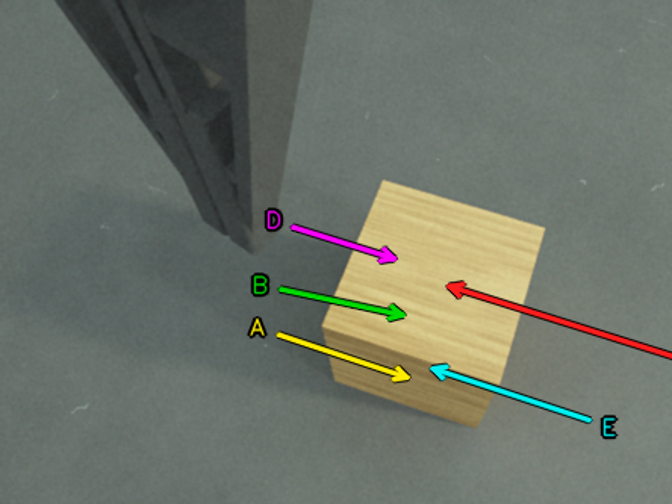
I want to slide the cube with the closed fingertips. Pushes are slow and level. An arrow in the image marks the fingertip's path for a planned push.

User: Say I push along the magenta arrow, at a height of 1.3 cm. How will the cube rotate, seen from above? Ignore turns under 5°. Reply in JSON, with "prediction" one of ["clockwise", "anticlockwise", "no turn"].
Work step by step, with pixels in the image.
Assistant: The push goes from [293, 227] to [393, 258].
In the image, it goes mostly right.
The center of mass is at [431, 310]. Projected to the push's height, it's at [429, 323].
The push's line passes above the center of mass.
Pushing right, above the center of mass, turns it clockwise.
Answer: {"prediction": "clockwise"}
